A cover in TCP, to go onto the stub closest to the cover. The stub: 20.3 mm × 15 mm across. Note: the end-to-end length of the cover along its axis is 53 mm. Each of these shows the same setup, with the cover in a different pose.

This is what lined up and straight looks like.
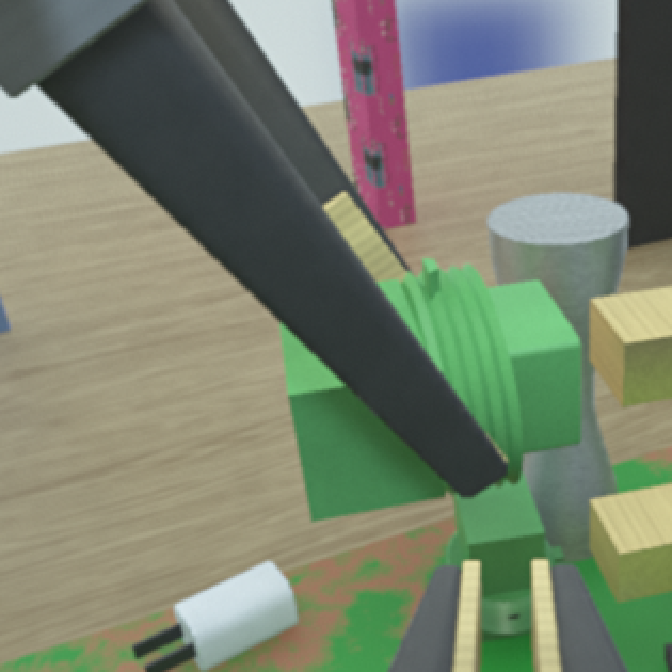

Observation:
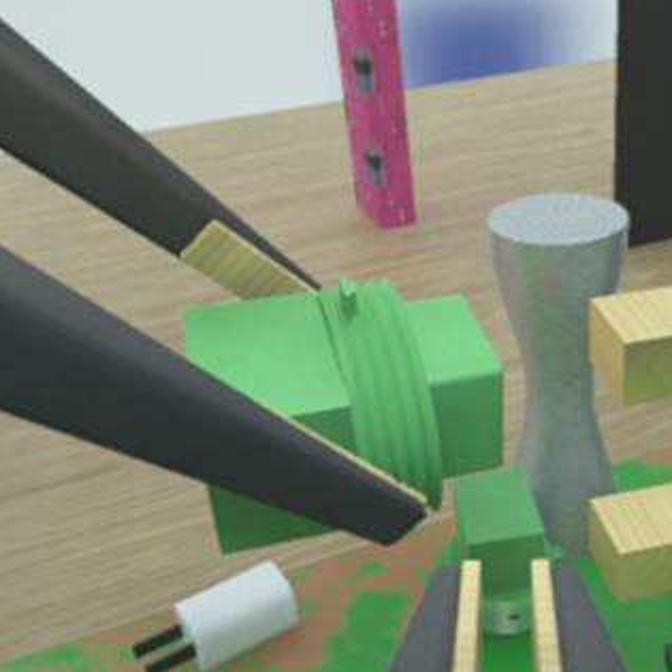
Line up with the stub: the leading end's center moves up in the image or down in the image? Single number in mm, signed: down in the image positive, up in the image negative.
-1.2
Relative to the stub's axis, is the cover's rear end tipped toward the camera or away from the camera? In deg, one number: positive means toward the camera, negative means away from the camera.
4

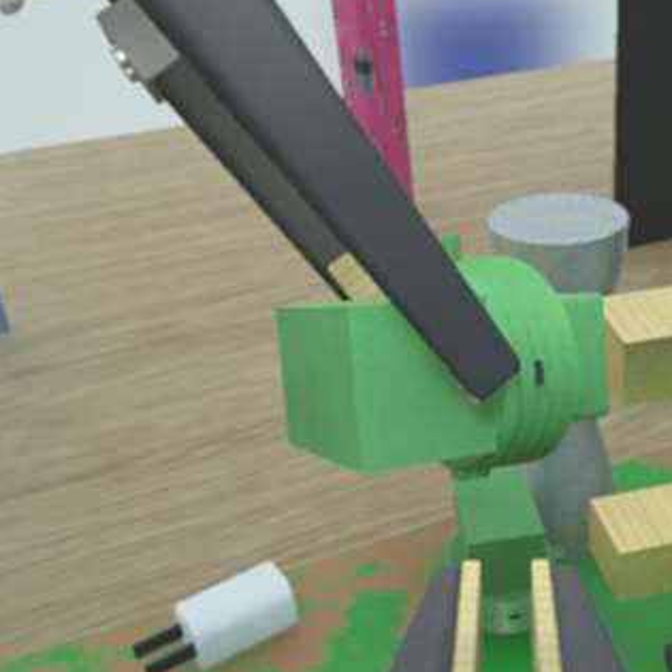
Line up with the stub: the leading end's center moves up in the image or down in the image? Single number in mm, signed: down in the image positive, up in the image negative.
1.2
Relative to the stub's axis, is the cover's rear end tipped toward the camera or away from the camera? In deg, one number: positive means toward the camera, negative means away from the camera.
18

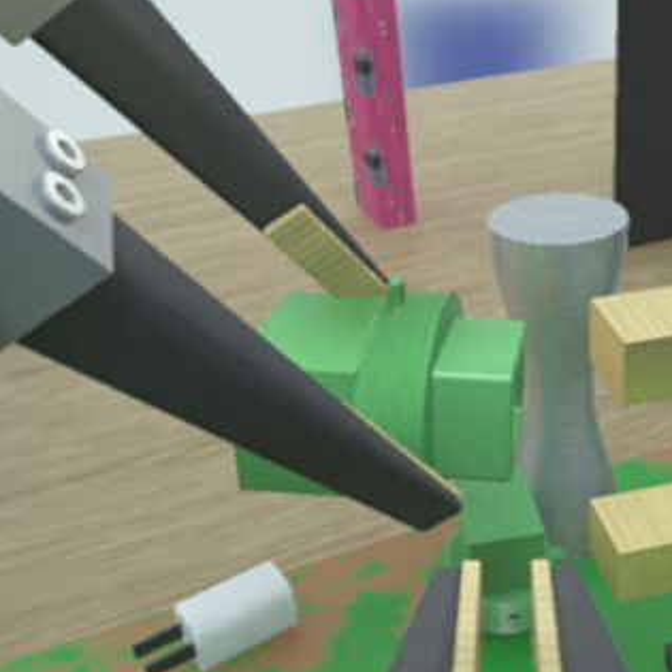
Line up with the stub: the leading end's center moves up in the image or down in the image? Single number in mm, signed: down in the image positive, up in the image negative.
-6.5
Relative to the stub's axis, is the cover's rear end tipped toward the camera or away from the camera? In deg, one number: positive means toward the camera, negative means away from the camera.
-17

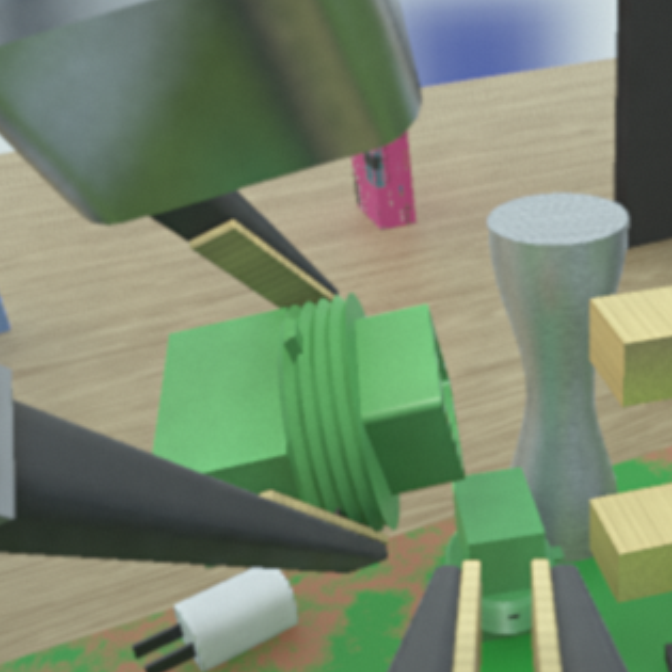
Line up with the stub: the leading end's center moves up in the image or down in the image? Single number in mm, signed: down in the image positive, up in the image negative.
-2.5
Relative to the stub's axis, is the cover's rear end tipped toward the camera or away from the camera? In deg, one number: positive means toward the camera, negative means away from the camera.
-11

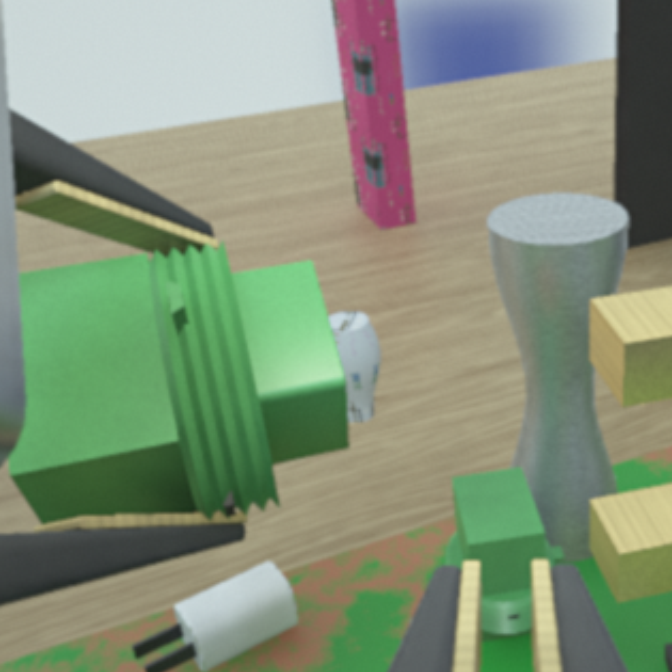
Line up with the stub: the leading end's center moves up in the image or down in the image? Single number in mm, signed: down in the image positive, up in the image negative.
7.9
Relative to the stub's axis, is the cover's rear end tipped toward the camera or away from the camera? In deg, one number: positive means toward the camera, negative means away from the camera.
4

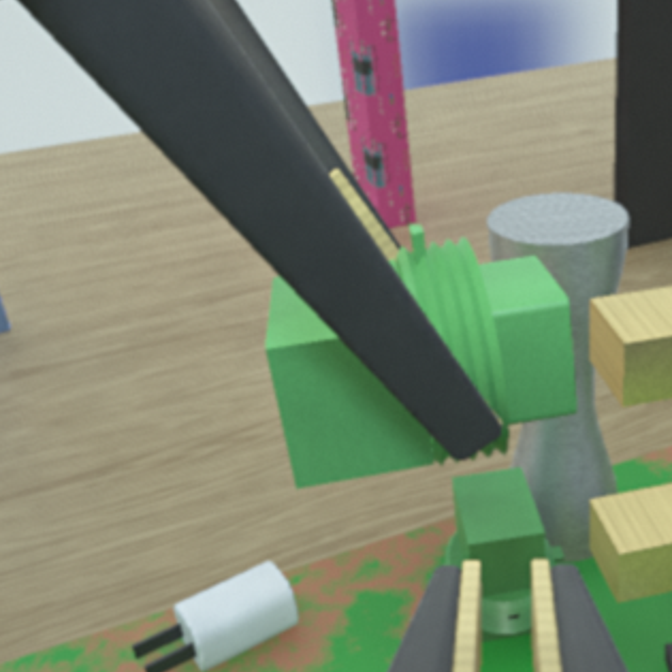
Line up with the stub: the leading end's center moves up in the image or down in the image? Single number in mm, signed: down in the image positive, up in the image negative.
5.6
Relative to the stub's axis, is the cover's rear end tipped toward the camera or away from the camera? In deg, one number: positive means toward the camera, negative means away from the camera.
-4

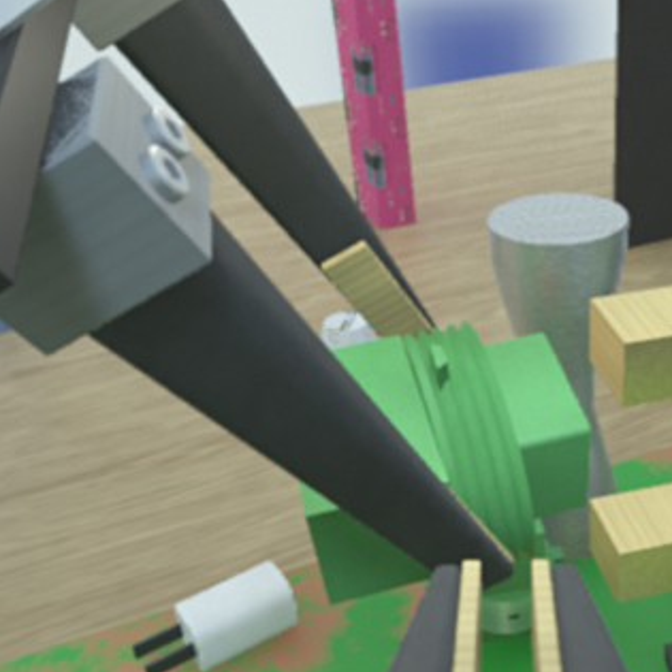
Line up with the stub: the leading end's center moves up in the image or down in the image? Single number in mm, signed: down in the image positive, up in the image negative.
-11.9
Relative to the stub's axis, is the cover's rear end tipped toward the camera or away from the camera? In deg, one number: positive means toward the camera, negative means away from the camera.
0
